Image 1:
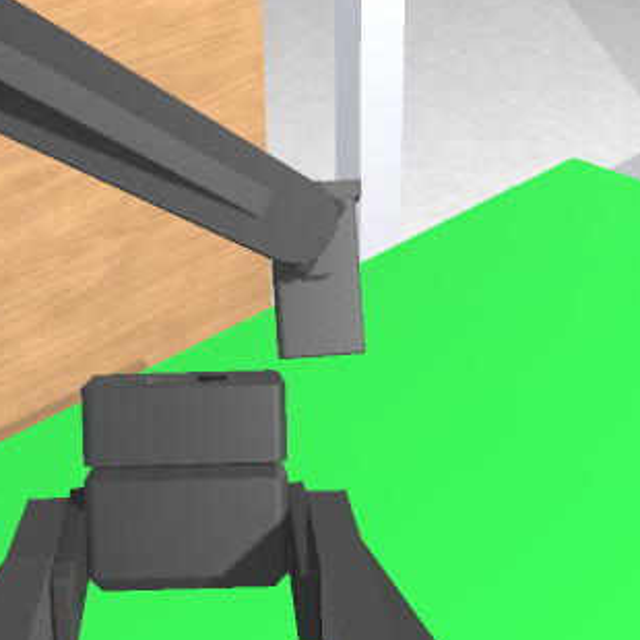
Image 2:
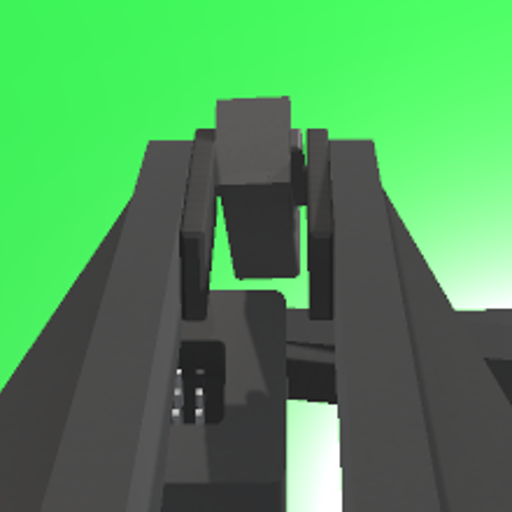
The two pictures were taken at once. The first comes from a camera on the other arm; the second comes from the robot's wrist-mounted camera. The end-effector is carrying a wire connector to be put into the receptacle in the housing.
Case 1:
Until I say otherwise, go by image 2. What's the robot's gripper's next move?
Tilt the wire connector's back end 4° right and 2° to the far side, pivoting on its tip. Shift the wire connector 9.8 mm left and 15.5 mm to the near side. Then slide it straight in.

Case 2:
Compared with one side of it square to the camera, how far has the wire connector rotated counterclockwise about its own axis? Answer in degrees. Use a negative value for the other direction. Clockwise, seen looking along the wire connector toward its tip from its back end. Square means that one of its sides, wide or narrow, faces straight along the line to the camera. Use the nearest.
-7

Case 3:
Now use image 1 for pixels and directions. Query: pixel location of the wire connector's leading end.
[321, 356]

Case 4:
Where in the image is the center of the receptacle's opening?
[184, 379]

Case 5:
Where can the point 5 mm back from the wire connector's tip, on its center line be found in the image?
[318, 313]

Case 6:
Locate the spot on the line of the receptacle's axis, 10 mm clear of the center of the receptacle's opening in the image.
[182, 297]

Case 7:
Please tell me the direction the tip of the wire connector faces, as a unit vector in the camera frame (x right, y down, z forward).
[0.07, 1.00, 0.01]

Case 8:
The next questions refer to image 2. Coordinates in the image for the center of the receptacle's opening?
[187, 381]

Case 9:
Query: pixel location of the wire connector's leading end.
[267, 243]

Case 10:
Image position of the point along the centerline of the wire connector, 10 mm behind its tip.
[260, 193]

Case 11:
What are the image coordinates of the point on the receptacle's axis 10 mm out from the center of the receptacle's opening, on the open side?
[182, 330]

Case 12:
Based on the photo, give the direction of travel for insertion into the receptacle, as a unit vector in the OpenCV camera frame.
[0.01, 0.70, 0.71]

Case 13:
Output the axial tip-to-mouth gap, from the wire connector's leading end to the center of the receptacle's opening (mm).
2.9

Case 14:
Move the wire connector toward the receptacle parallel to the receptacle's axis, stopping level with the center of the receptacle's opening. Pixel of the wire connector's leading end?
[267, 258]

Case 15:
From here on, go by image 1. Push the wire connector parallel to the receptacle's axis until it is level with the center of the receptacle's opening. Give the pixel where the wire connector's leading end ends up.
[321, 381]

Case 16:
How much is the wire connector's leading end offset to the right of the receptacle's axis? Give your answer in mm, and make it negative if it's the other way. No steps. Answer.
+16.3

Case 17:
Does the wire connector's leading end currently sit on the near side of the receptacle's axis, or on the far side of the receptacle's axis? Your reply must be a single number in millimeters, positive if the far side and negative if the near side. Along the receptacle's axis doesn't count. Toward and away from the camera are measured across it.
-8.2

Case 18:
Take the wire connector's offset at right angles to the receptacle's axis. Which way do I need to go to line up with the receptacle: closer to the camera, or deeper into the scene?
Deeper into the scene.
